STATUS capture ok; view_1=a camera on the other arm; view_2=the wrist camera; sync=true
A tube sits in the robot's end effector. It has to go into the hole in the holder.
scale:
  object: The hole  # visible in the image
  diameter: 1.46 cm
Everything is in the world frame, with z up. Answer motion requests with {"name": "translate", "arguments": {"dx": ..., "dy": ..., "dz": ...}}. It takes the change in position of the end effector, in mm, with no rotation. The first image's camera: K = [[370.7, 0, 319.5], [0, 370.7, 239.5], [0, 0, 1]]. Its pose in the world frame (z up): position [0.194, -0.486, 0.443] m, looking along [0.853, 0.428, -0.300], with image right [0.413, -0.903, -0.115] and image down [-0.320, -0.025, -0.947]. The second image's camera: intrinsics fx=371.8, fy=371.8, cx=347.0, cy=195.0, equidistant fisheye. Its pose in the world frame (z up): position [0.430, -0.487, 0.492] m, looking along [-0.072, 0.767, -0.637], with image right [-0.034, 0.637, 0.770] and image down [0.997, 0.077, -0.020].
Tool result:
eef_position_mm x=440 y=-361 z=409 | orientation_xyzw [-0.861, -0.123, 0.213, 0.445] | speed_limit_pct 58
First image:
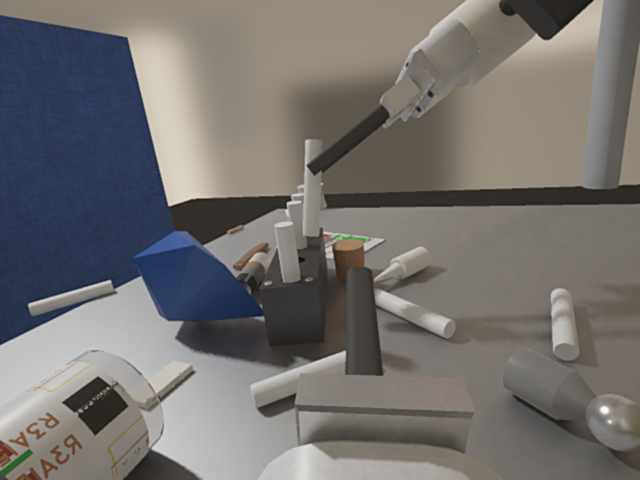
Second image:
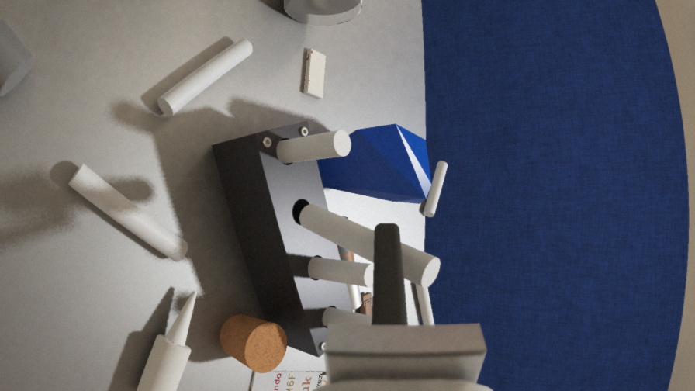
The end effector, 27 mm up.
{"name": "translate", "arguments": {"dx": 0, "dy": 0, "dz": 27}}
